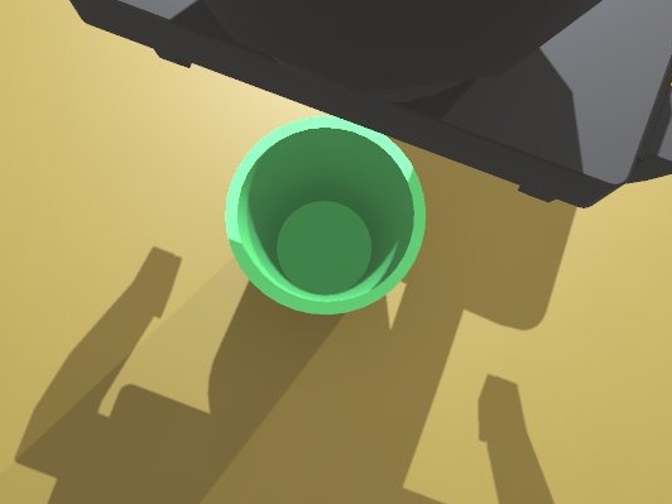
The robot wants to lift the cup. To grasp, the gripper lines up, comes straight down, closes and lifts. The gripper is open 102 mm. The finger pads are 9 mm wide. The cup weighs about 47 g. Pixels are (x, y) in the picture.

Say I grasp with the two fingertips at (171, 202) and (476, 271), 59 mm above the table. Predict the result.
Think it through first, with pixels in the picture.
Way in: clear.
The fingers overlap it by 30 mm from their tips.
Width at the pads: 57 mm
Once gripped, the pads press on it about 5° from head-on.
Weight: about 47 g
Center of mass: (324, 234), 3 mm horizontally from the middle of where it's gripped
The pads can hold that.
Answer: It's held firmly, and lifts cleanly.
